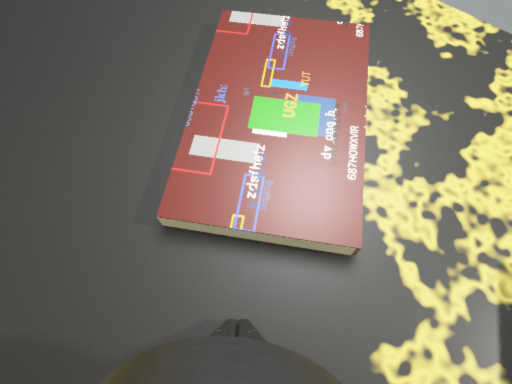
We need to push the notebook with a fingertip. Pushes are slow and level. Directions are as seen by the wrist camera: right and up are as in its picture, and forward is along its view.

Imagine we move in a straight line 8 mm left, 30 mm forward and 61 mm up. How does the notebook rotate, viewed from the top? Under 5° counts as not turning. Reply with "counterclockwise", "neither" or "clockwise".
clockwise

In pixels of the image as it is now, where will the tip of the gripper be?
[224, 183]

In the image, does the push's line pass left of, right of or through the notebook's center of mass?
Left of it
